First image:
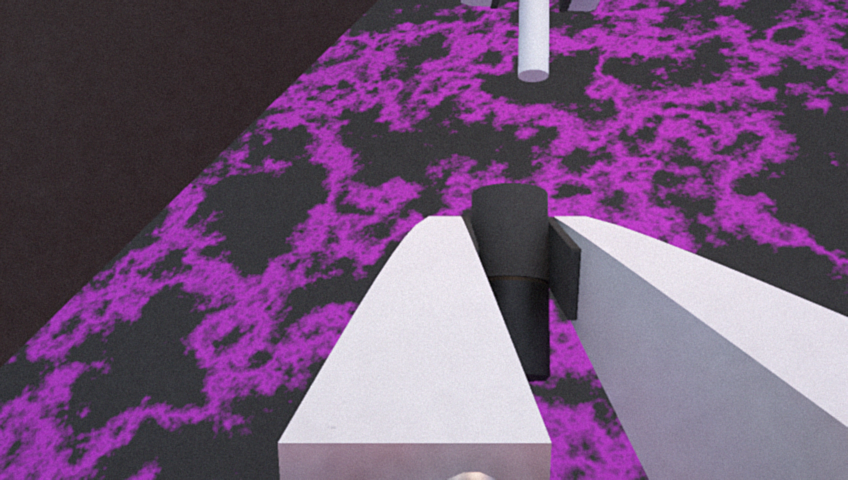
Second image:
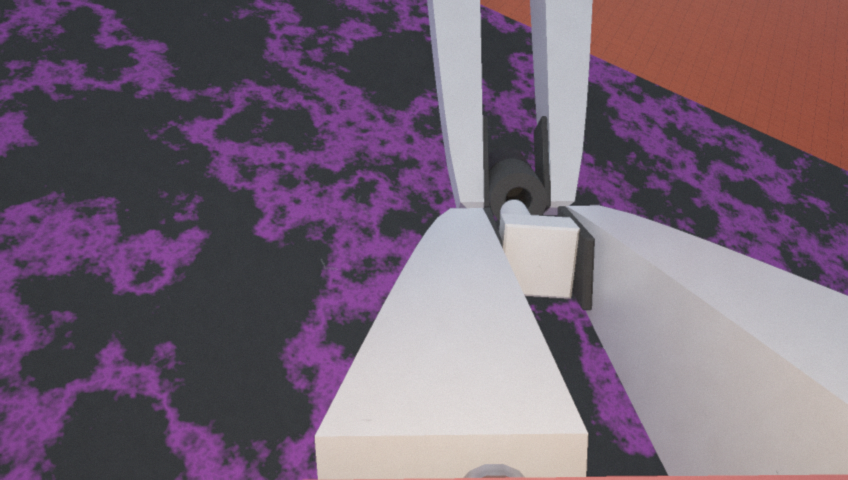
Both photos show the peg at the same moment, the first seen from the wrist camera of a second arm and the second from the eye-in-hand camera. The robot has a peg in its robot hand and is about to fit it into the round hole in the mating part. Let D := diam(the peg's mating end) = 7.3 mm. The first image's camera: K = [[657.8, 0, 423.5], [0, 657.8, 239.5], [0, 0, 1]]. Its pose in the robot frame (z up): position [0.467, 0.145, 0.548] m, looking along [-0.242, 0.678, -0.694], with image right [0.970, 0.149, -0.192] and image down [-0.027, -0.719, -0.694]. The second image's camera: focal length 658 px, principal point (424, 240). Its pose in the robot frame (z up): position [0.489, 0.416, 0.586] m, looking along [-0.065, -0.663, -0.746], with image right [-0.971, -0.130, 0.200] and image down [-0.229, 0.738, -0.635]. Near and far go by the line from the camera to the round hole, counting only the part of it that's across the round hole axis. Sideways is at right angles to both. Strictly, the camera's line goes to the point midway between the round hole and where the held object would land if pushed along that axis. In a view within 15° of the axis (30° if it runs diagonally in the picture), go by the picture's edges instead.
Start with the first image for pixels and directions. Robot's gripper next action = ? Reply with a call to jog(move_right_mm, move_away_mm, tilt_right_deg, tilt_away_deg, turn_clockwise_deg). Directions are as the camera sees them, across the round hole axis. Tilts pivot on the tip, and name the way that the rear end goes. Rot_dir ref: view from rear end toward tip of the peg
jog(-5.7, 3.8, -1, 4, 0)

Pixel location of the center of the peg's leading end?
(533, 75)

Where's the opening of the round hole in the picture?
(509, 195)

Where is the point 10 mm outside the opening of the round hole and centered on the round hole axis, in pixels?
(509, 156)

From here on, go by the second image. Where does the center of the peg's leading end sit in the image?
(513, 213)

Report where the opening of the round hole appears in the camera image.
(518, 200)

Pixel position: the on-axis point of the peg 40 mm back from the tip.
(533, 252)

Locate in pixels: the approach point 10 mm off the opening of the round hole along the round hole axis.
(522, 209)

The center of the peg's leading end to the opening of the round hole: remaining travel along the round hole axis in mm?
29.2 mm

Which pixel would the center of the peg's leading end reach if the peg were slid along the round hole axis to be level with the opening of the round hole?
(503, 186)

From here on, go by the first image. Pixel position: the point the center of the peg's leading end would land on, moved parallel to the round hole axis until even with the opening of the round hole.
(534, 189)

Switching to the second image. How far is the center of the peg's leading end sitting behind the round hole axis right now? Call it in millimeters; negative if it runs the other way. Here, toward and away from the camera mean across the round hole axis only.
-6.3

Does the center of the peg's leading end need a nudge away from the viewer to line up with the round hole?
Yes
